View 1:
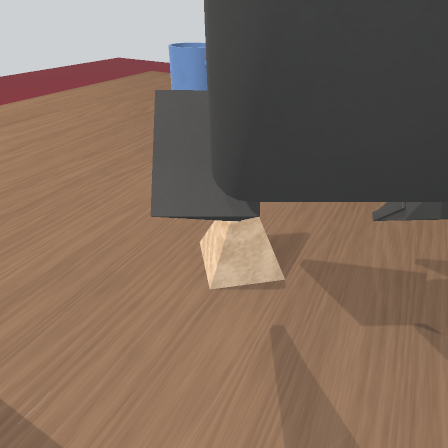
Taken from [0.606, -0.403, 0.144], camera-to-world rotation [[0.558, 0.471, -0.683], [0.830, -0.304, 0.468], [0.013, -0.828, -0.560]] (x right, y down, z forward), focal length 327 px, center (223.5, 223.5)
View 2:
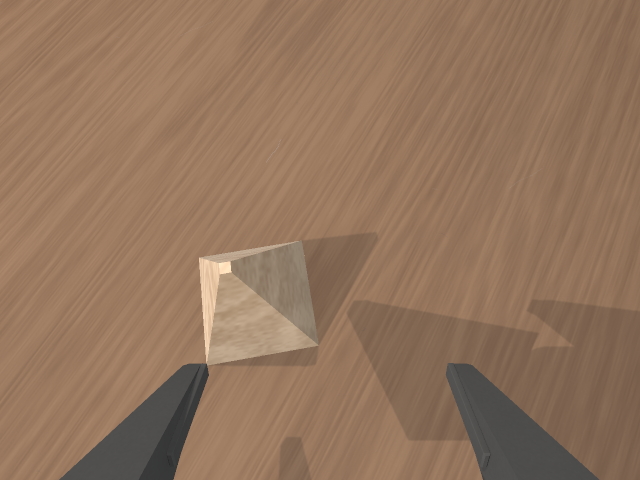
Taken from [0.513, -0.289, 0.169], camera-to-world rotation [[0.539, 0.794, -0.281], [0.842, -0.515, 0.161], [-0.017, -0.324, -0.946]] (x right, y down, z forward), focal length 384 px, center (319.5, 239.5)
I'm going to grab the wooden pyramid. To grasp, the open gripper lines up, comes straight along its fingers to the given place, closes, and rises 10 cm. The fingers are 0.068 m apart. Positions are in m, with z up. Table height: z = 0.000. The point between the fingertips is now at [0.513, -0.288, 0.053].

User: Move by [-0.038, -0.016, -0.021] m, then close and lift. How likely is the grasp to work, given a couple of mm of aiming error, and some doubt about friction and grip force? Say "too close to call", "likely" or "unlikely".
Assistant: too close to call
